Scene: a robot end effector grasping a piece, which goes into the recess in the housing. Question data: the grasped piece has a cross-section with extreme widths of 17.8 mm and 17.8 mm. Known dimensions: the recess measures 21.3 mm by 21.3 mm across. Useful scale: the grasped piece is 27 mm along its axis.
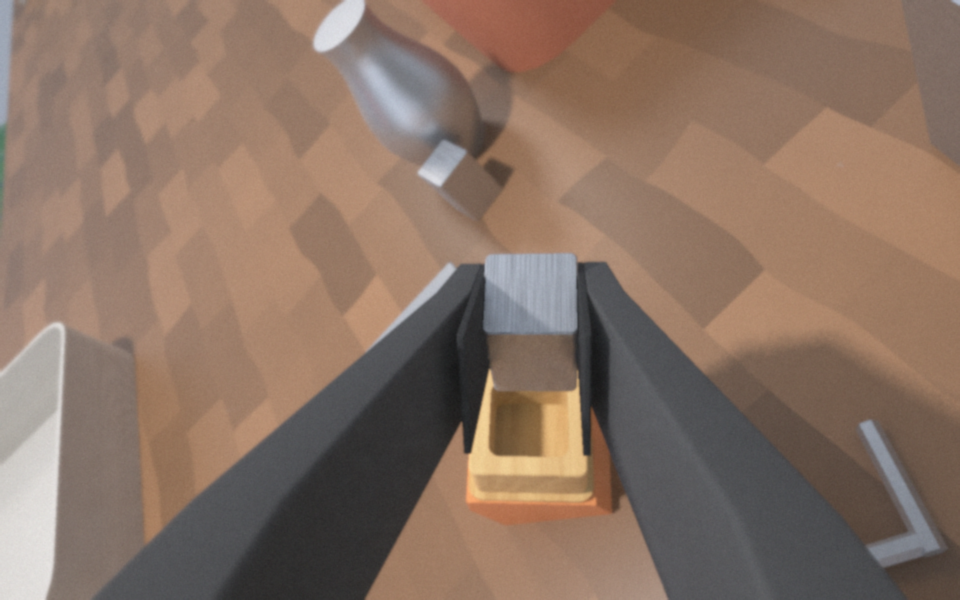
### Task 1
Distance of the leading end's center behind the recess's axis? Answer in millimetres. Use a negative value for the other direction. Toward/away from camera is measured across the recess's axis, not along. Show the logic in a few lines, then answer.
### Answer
Leading end at (535, 354), recess at (528, 418)
Gap along the axis ≈ 40.9 mm
Pushed straight in, it lands at (540, 422)
Its miss has a component of 4.5 px toward the viewer
Scale that way ≈ 3.51 px/mm
Offset = 4.5 / 3.51 = 1.3 mm
So: -1.3

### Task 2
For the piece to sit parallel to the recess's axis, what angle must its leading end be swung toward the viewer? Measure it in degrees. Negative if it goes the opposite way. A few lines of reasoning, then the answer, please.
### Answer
If it were straight, the piece would be seen about 26° from end-on
It's seen about 26° from end-on
Its back end leans 26 - 26 = 0°
So: 0

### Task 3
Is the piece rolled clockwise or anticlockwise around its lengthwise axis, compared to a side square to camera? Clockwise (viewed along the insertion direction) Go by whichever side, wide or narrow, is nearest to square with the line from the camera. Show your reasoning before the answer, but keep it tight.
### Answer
Across its leading end, its midline runs from (495, 354) to (576, 354)
Square to the camera, that would run from (495, 357) to (576, 351)
So it's rolled about 5° clockwise
So: Clockwise

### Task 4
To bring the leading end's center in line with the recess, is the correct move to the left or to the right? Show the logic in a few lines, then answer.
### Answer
Leading end at (535, 354), recess at (528, 418)
Gap along the axis ≈ 40.9 mm
Pushed straight in, it lands at (540, 422)
Its miss has a component of 11.6 px to the right
Scale that way ≈ 3.72 px/mm
Offset = 11.6 / 3.72 = 3.1 mm
So: Left
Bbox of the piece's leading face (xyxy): [493, 318, 577, 392]
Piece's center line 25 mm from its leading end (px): (530, 295)
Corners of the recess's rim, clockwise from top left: (491, 382), (567, 382), (568, 457), (487, 456)
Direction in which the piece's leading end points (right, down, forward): [0.10, 0.51, 0.85]
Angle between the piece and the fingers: 50°
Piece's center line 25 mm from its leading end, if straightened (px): (531, 296)
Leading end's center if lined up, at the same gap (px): (520, 350)
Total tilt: 0°
